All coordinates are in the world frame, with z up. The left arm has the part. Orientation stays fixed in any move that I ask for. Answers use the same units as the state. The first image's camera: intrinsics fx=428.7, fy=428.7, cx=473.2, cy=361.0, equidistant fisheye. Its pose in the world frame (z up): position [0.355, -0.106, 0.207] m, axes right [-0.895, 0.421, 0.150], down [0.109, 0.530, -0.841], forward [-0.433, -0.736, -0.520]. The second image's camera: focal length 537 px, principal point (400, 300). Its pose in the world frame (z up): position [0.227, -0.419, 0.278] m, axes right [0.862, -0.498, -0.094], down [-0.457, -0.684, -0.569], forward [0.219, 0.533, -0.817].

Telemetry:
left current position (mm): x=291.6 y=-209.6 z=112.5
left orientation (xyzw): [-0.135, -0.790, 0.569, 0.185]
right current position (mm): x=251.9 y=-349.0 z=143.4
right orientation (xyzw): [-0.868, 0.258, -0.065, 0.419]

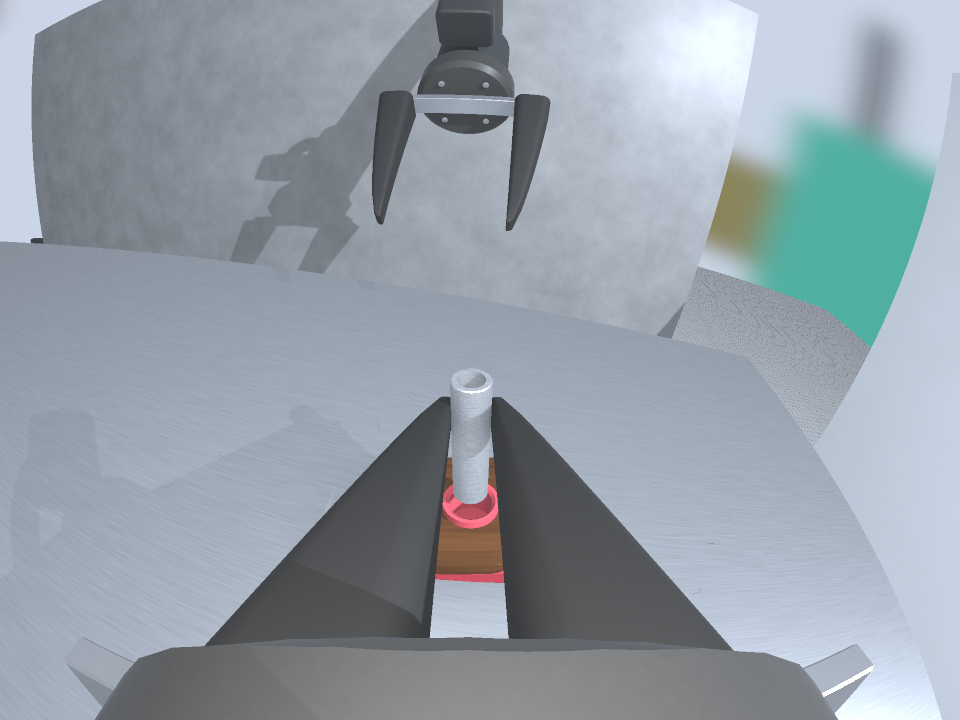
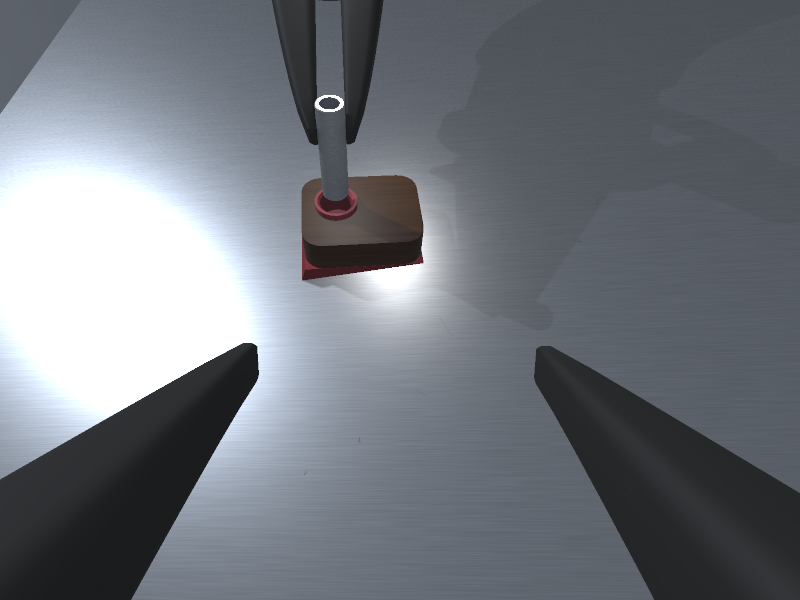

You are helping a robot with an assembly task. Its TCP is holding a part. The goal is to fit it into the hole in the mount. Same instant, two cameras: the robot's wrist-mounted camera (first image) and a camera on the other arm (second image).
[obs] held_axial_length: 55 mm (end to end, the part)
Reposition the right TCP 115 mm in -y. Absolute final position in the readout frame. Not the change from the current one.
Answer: x=251.9 y=-464.0 z=143.4
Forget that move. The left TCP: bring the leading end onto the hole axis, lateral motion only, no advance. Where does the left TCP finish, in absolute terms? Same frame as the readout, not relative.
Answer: x=291.4 y=-209.6 z=112.5
